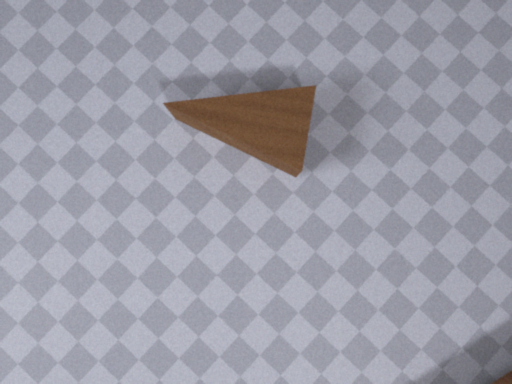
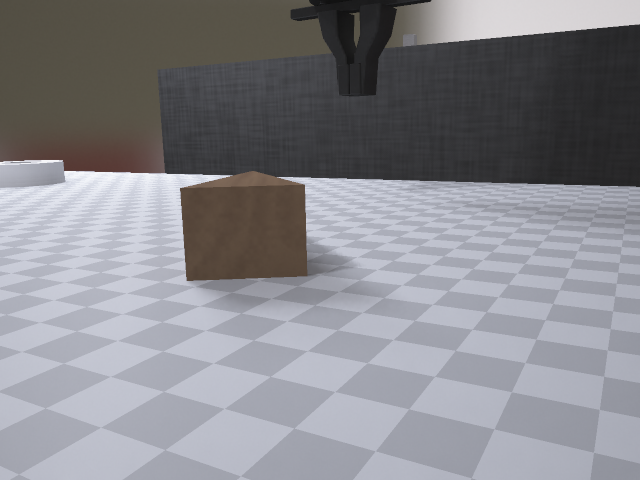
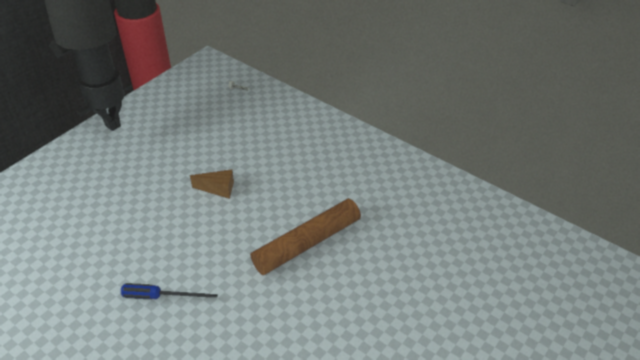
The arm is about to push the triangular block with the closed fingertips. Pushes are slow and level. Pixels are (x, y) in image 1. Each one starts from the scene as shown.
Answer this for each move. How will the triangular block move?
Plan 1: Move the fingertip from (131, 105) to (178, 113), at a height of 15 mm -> It slides along with almost no turn.
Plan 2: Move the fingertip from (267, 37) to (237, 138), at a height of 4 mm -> It slides, and turns counterclockwise by about 35° (seen from above).
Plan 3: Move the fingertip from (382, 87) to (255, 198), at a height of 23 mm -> It slides, and turns clockwise by about 35° (seen from above).
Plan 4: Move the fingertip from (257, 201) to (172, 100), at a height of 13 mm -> It slides, and turns clockwise by about 20° (seen from above).
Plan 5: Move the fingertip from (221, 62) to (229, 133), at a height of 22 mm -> It slides, and turns counterclockwise by about 45° (seen from above).
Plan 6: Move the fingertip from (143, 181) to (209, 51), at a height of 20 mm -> It slides, and turns clockwise by about 55° (seen from above).
